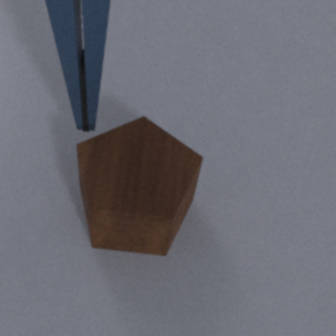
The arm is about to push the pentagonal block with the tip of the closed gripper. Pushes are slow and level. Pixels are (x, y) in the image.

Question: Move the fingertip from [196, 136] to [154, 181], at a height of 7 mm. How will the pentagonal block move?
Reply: It slides along with almost no turn.
